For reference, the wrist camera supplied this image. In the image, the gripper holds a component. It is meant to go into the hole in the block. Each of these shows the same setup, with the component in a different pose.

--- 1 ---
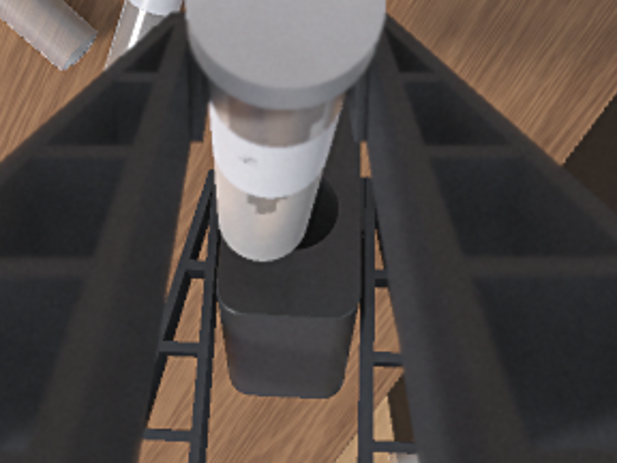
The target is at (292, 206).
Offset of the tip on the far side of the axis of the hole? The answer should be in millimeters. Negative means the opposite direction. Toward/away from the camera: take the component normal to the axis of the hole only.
-13

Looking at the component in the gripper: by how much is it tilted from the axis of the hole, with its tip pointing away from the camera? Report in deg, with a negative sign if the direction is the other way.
11

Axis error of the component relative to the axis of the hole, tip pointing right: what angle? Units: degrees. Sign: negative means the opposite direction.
-2

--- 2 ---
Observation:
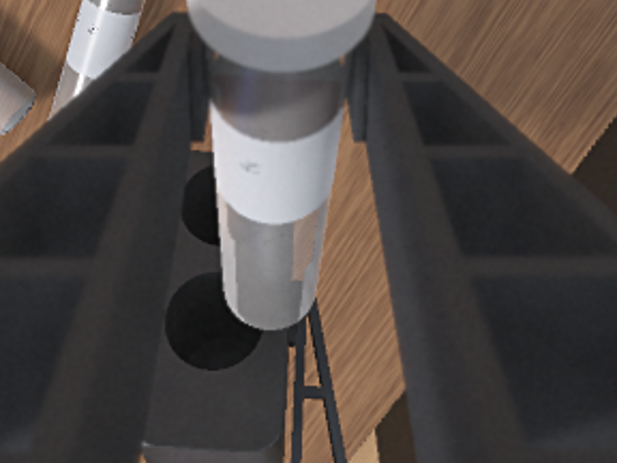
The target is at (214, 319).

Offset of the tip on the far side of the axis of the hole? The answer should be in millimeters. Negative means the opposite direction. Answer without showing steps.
0

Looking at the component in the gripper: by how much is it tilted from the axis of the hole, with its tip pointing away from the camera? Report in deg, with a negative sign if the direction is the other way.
0

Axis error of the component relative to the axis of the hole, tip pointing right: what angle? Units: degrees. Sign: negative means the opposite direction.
-1

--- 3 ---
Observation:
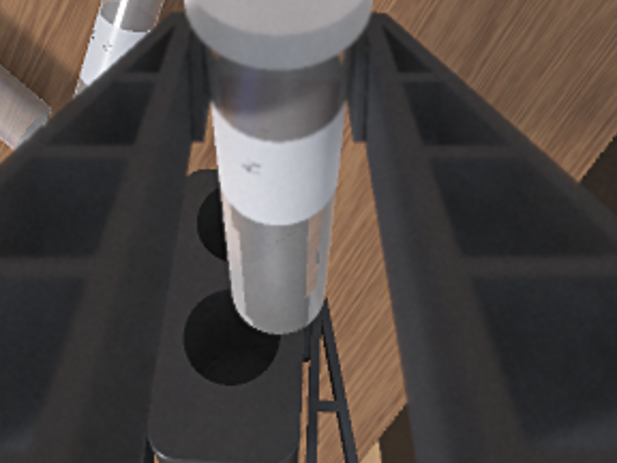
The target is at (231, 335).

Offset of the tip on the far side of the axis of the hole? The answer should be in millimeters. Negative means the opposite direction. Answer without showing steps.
1

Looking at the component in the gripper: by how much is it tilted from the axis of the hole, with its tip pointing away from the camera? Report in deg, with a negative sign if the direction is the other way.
0

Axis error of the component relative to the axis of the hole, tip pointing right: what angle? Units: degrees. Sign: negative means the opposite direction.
0

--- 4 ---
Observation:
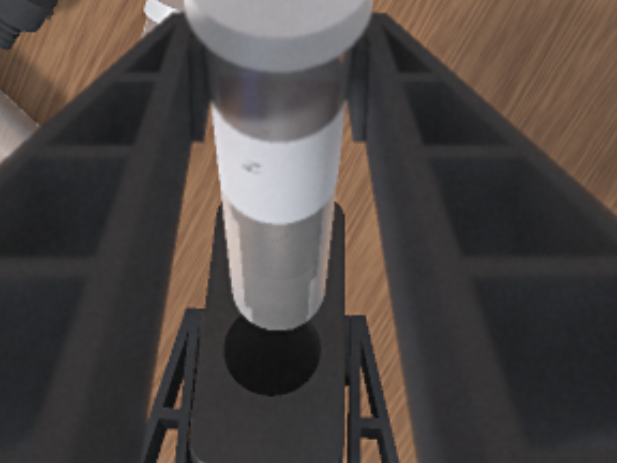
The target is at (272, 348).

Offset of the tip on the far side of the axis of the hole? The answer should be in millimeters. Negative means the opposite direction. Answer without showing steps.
1

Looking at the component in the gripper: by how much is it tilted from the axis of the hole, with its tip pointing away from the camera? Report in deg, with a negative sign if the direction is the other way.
9

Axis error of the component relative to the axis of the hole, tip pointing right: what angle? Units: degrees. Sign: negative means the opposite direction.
0

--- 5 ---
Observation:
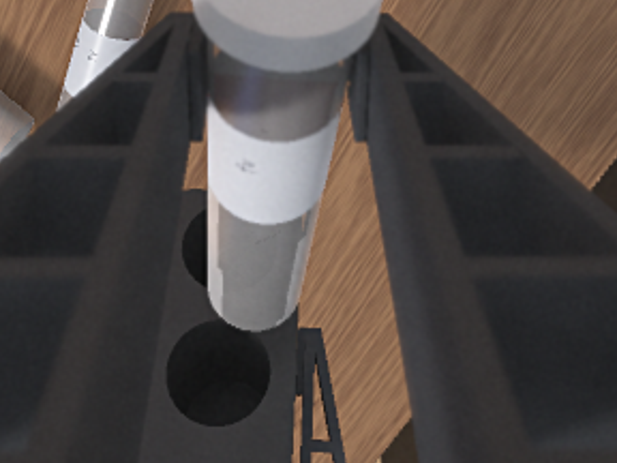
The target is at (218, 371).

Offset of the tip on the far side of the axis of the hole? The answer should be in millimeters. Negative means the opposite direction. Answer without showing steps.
14

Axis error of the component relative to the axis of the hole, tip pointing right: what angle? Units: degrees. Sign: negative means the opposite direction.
-4

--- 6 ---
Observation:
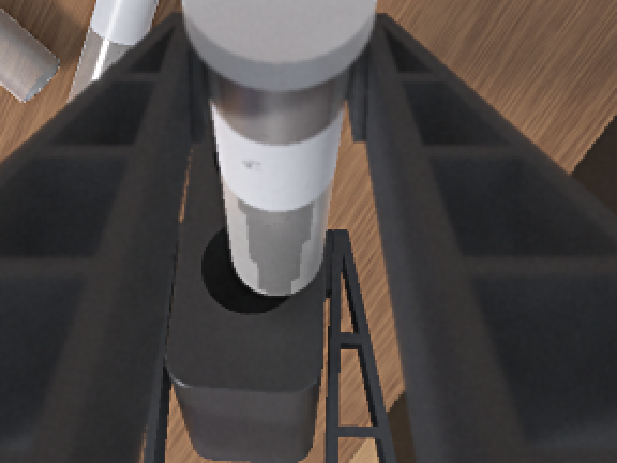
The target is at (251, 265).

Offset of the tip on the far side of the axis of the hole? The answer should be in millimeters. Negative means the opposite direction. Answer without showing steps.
-1

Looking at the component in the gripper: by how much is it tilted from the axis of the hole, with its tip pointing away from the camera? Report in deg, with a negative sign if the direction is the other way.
6

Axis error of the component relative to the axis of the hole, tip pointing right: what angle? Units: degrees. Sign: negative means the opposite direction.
0

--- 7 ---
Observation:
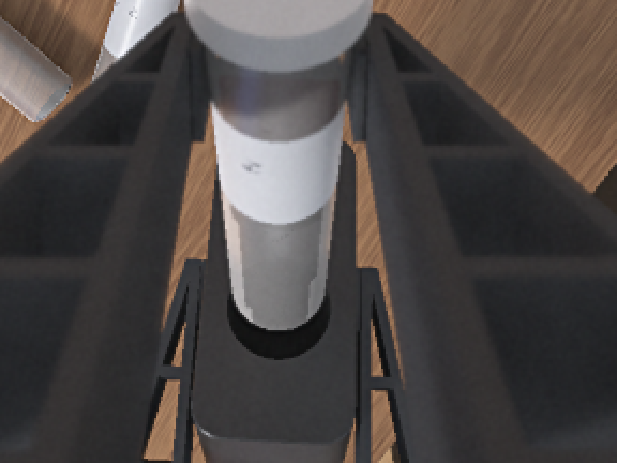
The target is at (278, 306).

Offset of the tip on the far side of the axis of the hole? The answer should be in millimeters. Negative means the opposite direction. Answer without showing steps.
3

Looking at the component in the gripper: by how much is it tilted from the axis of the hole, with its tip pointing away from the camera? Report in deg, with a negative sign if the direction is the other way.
0

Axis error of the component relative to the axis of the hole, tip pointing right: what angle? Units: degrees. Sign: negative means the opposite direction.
0

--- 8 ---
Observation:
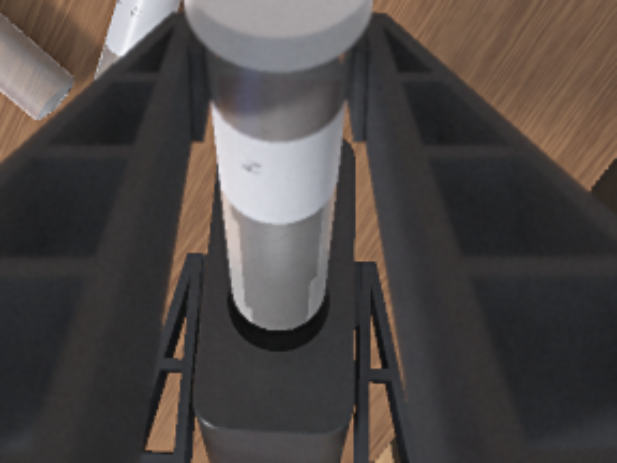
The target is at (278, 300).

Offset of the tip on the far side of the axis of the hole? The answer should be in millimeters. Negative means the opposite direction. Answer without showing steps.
0

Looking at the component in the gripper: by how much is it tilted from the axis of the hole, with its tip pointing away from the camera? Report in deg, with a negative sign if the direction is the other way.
0

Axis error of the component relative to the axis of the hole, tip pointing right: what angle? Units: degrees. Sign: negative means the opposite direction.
0
